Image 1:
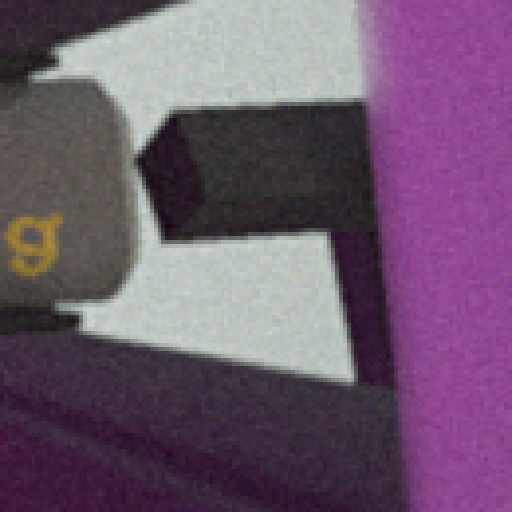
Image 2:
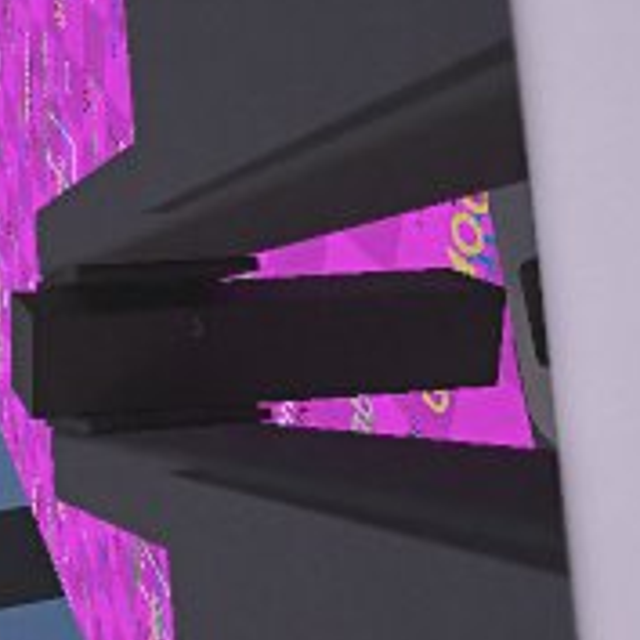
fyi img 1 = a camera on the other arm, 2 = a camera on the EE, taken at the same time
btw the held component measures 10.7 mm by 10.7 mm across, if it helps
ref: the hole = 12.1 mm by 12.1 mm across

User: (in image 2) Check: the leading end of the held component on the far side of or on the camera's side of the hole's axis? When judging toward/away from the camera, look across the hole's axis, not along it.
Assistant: far side
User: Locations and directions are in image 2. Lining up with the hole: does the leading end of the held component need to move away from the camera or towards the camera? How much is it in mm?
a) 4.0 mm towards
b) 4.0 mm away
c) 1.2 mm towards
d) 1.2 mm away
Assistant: c
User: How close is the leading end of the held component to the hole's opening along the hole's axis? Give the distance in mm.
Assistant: 10.1 mm
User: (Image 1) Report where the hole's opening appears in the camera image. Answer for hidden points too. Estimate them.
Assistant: [71, 198]
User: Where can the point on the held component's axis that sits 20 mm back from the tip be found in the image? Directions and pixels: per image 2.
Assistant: [293, 336]
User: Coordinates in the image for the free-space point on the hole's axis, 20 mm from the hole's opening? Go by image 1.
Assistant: [250, 186]
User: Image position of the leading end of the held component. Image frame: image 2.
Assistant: [470, 325]
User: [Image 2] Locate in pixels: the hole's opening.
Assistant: [563, 304]
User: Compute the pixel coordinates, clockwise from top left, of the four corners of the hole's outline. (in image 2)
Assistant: [517, 263], [590, 234], [615, 351], [538, 369]
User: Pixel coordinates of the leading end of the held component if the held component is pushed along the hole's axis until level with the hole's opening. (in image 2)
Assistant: [557, 319]
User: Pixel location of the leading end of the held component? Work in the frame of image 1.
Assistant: [168, 177]
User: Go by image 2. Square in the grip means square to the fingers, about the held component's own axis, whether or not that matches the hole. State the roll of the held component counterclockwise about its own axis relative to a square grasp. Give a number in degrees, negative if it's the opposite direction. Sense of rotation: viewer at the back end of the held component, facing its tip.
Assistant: -18
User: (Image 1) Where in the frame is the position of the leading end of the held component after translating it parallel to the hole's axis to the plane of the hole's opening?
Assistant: [76, 183]
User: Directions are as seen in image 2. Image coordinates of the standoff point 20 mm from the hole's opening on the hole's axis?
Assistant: [388, 315]
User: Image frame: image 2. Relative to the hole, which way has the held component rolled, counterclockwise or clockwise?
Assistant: clockwise
